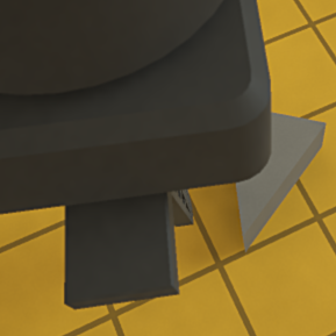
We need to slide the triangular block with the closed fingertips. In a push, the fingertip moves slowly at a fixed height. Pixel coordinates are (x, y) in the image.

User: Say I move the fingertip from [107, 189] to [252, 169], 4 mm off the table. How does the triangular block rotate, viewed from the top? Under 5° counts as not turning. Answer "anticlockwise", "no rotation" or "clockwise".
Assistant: no rotation
